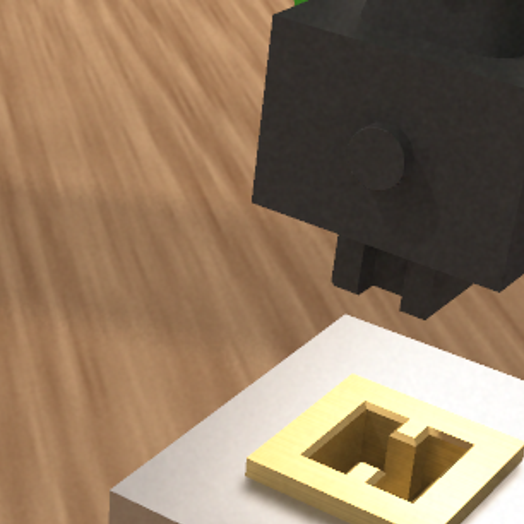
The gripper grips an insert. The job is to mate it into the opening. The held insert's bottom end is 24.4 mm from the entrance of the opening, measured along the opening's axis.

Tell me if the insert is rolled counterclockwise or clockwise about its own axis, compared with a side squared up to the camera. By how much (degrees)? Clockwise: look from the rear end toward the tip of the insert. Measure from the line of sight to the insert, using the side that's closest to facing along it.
clockwise, 24 degrees
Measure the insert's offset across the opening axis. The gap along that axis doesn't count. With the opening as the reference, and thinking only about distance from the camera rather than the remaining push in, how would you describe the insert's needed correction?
Closer to the camera
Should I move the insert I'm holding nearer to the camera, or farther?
I should move it nearer.
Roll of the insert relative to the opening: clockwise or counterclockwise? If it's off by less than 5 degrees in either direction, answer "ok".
ok
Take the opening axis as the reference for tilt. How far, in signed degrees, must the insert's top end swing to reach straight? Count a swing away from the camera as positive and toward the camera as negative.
-2°
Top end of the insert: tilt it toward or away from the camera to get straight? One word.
toward
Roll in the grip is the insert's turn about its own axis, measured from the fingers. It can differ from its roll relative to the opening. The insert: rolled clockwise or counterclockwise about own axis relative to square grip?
counterclockwise
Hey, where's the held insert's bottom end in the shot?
(403, 285)
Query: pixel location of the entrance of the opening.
(388, 449)
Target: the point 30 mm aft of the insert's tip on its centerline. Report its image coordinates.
(440, 75)
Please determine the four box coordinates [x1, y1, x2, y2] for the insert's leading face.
[336, 255, 470, 316]
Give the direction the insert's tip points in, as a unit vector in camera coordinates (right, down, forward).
[-0.06, 0.84, 0.53]
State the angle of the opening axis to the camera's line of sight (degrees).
56 degrees
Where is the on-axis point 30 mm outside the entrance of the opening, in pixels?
(414, 264)
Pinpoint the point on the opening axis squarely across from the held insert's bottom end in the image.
(409, 301)
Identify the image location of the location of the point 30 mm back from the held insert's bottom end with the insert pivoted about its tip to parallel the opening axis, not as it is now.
(432, 77)
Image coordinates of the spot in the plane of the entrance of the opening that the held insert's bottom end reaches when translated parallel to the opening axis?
(383, 432)
